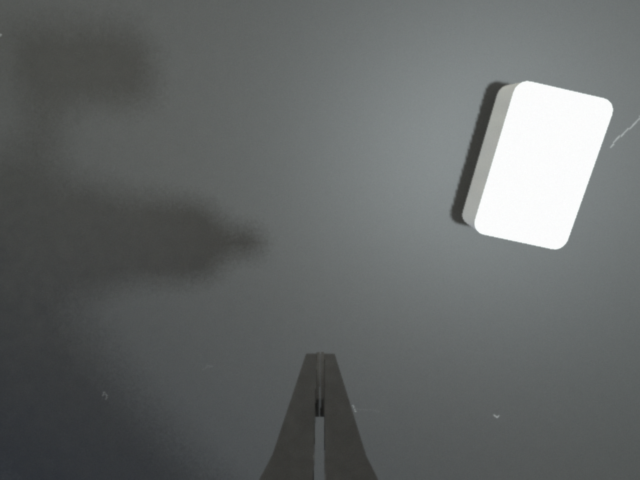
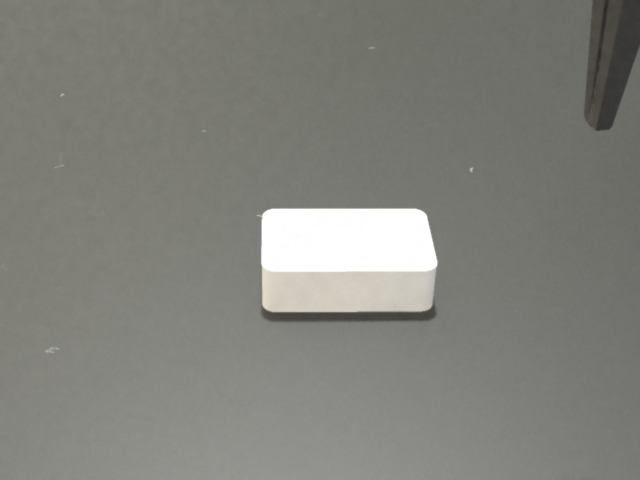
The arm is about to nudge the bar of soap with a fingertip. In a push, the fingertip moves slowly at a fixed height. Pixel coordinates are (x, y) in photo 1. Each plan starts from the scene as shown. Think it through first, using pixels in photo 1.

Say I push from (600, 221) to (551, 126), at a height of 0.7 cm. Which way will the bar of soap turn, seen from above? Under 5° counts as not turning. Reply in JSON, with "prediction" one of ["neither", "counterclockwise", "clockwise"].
Center of mass: (532, 166)
Looking along the push, its line passes 2.0 cm right of the center of mass.
Pushing on the right turns it counterclockwise.
Answer: {"prediction": "counterclockwise"}

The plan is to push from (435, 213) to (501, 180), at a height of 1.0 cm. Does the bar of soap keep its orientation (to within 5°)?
Center of mass: (532, 166)
The line of the push goes through the center of mass.
The fingertip meets that side 39° from head-on, so it slides along it, and the force ends up right of the center of mass.
That turns it counterclockwise.
Answer: No

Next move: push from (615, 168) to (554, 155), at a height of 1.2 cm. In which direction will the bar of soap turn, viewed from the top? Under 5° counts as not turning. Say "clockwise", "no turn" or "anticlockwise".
Center of mass: (532, 166)
Looking along the push, its line passes 0.8 cm right of the center of mass.
Pushing on the right turns it counterclockwise.
Answer: anticlockwise

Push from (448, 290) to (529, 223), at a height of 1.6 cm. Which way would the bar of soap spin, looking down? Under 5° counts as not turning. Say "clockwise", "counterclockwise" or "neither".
Center of mass: (532, 166)
Looking along the push, its line passes 2.2 cm right of the center of mass.
Pushing on the right turns it counterclockwise.
Answer: counterclockwise

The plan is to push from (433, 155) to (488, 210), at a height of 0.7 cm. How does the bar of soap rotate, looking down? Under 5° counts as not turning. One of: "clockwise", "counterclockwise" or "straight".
Center of mass: (532, 166)
Looking along the push, its line passes 3.2 cm right of the center of mass.
Pushing on the right turns it counterclockwise.
Answer: counterclockwise

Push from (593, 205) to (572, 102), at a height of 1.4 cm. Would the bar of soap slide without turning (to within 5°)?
Center of mass: (532, 166)
Looking along the push, its line passes 2.6 cm right of the center of mass.
Pushing on the right turns it counterclockwise.
Answer: No
